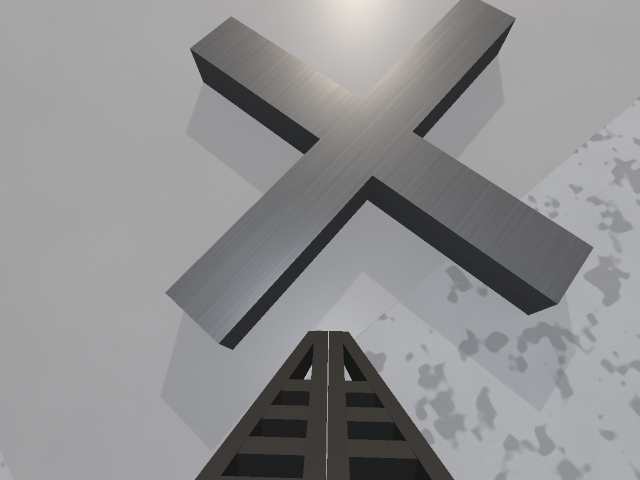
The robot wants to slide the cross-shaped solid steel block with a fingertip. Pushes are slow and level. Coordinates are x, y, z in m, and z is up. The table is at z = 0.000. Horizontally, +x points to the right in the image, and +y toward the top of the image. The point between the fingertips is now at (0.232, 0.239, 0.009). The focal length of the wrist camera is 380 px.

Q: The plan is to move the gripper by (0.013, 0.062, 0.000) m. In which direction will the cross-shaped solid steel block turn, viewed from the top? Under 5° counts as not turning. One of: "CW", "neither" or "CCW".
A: neither

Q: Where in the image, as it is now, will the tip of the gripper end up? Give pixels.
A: (368, 139)

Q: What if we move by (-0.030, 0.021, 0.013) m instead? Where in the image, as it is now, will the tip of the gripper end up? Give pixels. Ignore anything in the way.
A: (206, 247)
